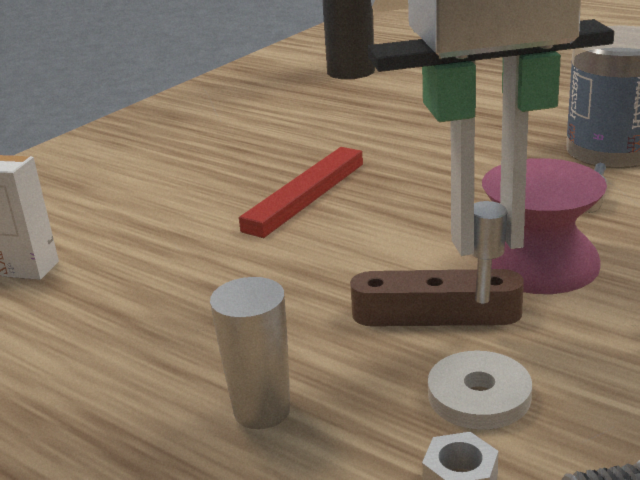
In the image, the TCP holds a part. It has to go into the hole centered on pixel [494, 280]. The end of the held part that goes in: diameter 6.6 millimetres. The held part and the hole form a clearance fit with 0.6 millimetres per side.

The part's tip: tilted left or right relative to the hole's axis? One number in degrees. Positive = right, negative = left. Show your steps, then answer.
Tip at x=482, y=299
30 mm back along its center line: x=485, y=243
If it were straight, that would be at x=483, y=243
The difference has a component of 2.7 px right
At about 2.24 px/mm, that's 2.7 / 2.24 = 1.2 mm
Its back end leans asin(1.2 / 30) = 2° that way, so its tip points left
So: -2
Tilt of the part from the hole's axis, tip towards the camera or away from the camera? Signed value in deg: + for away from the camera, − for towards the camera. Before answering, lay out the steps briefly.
If it were straight, the part would be seen about 57° from end-on
It's seen about 58° from end-on
Its back end leans 58 - 57 = 1° away from the camera, so its tip points towards the camera
So: -1
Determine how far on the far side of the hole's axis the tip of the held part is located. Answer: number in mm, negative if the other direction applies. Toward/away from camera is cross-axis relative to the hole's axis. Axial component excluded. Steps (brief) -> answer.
Tip at x=482, y=299, hole at x=494, y=280
Gap along the axis ≈ 0.3 mm
Pushed straight in, it lands at x=482, y=300
Its miss has a component of 19.9 px towards the camera
Scale that way ≈ 1.12 px/mm
Offset = 19.9 / 1.12 = 17.8 mm
So: -17.8
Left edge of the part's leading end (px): x=475, y=299
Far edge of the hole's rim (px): x=494, y=276
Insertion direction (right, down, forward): [0.07, 0.87, 0.48]
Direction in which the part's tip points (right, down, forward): [0.03, 0.88, 0.48]
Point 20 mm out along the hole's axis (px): x=495, y=244
